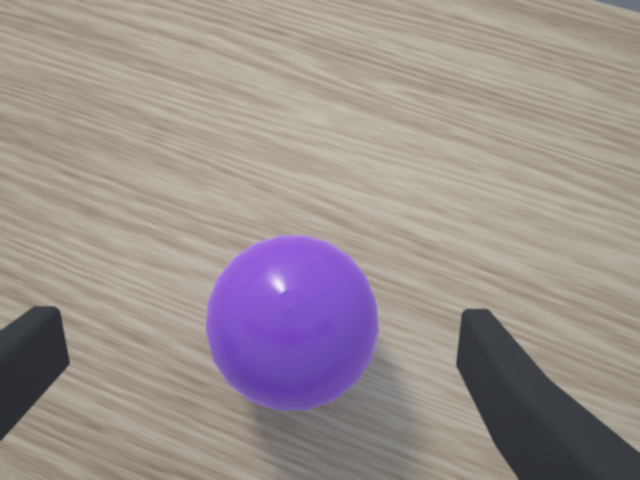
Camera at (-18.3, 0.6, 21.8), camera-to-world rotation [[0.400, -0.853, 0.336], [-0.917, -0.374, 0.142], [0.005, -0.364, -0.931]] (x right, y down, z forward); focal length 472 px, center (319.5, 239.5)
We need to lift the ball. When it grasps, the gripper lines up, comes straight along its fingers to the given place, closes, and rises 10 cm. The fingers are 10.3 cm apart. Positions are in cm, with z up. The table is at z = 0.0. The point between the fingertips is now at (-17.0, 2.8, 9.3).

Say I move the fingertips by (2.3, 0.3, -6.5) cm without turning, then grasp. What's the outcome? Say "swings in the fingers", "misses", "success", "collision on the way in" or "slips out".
success
